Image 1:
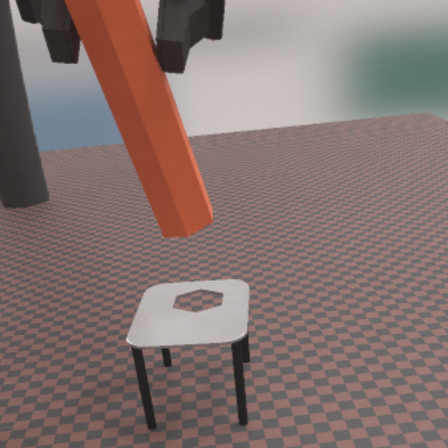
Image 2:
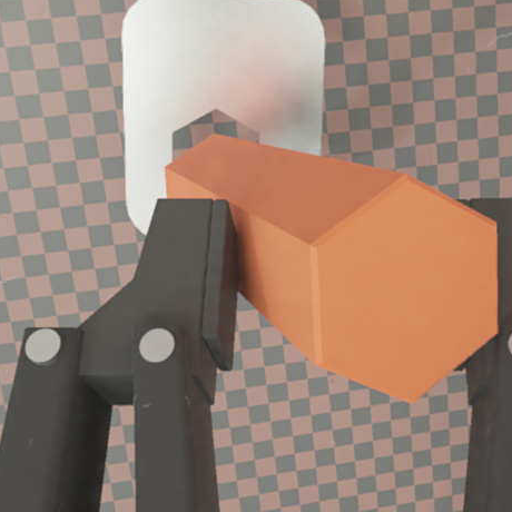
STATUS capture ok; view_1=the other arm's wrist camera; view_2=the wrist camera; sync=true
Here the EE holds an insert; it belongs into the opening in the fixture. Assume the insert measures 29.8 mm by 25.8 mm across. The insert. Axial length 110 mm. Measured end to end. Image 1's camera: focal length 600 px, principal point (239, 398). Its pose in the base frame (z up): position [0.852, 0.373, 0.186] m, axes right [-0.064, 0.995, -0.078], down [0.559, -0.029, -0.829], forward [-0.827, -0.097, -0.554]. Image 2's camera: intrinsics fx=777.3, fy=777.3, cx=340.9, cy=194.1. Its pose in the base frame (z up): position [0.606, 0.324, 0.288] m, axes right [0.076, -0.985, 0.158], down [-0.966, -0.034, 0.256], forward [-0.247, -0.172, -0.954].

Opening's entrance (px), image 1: (198, 300)
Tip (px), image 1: (188, 224)
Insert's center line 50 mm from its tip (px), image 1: (150, 124)
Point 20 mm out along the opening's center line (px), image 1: (194, 265)
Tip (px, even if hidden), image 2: (216, 191)
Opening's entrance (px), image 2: (216, 157)
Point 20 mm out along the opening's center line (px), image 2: (216, 172)
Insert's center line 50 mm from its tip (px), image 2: (272, 220)
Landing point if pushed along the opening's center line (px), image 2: (216, 157)
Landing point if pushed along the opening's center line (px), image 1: (198, 300)
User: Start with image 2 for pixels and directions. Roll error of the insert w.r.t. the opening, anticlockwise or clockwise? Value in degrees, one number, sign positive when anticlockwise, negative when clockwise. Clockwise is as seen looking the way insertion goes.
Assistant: 3.0
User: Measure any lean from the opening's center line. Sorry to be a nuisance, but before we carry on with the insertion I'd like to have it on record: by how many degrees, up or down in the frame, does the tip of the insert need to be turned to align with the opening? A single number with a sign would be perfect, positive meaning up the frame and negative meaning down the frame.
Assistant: +7.2°
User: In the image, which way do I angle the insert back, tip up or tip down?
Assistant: Tip up
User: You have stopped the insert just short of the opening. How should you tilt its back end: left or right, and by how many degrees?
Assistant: Left, 12.6°
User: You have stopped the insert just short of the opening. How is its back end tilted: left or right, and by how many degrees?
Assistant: Right, 12.6°
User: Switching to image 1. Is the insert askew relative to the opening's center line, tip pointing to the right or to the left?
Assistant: Right
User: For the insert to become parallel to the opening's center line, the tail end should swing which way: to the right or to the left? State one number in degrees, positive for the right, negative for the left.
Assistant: 13.2
